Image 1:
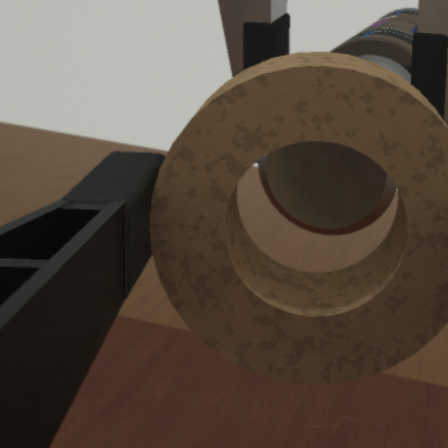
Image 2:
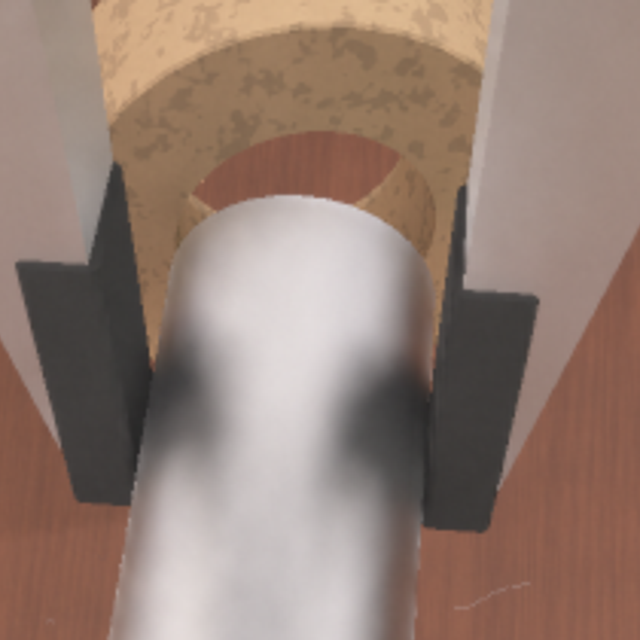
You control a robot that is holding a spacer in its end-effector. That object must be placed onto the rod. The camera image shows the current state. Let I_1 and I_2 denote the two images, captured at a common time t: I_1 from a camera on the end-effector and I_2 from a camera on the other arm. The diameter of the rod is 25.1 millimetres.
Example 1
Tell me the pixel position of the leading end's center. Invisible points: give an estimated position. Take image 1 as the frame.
[317, 195]
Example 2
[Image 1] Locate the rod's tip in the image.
[325, 169]
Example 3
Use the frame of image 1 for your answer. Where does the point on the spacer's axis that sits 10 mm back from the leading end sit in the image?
[316, 218]
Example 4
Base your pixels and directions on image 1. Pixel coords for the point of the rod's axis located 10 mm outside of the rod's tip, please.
[311, 187]
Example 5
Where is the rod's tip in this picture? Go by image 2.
[303, 282]
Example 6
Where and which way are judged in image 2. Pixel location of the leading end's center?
[306, 239]
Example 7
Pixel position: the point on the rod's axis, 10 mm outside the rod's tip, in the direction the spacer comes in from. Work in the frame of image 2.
[313, 202]
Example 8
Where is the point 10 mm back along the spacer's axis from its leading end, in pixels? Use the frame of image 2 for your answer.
[294, 163]
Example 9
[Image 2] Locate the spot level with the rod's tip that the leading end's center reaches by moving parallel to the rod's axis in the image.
[299, 298]
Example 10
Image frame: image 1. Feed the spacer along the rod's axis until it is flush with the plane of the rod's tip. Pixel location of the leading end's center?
[327, 181]
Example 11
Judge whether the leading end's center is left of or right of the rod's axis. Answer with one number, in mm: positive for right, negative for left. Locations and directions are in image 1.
0.4
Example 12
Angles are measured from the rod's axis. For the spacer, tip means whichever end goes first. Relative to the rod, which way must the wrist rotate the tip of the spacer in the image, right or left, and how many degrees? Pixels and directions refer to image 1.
Right, 12 degrees
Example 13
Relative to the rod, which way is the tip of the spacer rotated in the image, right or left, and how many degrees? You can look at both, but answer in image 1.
Left, 12 degrees
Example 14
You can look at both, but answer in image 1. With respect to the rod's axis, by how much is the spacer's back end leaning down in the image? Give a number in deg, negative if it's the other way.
0
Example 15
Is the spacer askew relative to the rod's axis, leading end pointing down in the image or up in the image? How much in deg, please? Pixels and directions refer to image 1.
0°
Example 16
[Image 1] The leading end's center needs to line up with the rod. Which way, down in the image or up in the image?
Up
